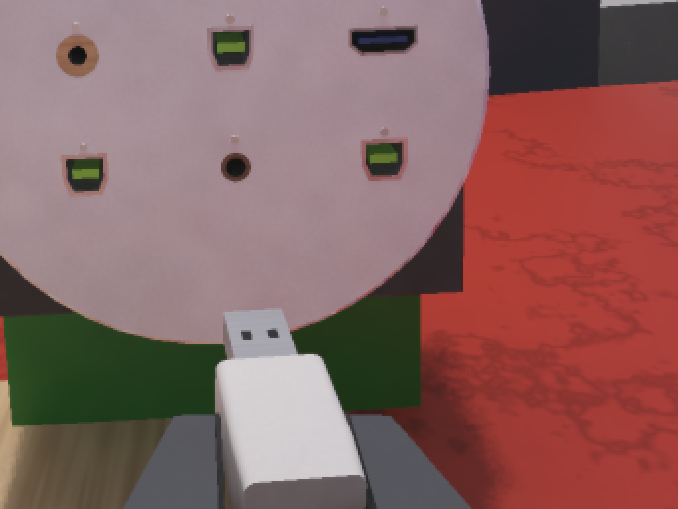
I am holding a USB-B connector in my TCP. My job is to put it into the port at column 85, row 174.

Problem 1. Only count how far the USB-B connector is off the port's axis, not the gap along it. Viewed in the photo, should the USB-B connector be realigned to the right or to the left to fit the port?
Left

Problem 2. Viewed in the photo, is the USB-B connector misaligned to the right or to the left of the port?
Right

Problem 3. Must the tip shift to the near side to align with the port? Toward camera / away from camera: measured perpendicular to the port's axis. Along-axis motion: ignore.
No

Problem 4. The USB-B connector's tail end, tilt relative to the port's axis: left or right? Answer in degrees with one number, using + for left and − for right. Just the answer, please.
-4

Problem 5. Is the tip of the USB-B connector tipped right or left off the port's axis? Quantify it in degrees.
4 degrees left
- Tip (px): [252, 333]
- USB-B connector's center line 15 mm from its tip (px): [272, 408]
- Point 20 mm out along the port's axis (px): [77, 209]
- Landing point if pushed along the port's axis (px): [216, 126]
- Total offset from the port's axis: 33 mm
